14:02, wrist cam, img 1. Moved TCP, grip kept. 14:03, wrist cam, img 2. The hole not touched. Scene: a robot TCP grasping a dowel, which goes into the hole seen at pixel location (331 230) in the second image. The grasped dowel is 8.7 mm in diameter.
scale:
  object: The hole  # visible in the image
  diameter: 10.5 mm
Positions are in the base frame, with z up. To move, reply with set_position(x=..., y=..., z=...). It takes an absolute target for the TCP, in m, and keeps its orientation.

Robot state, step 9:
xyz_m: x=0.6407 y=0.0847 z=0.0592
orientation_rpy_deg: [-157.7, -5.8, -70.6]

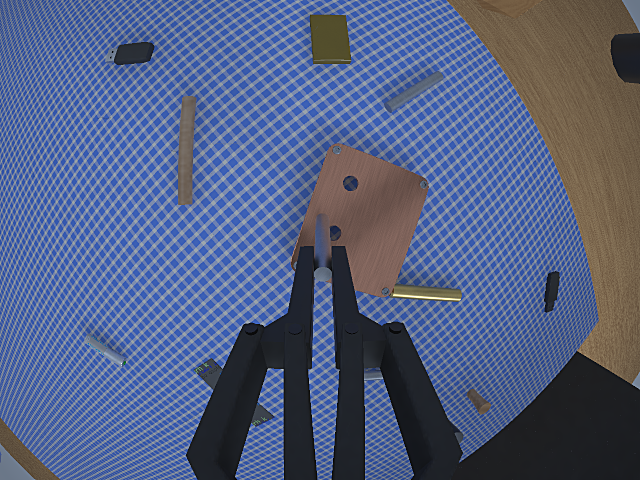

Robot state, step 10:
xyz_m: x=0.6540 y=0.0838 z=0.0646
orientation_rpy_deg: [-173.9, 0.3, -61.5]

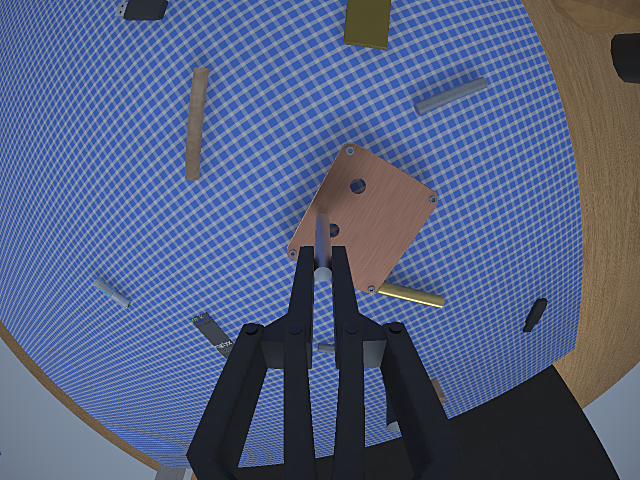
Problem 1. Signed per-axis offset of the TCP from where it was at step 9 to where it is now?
x=0.0133 y=-0.0009 z=0.0054
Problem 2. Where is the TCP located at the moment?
x=0.6540 y=0.0838 z=0.0646
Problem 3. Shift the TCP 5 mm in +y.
set_position(x=0.6540, y=0.0888, z=0.0646)
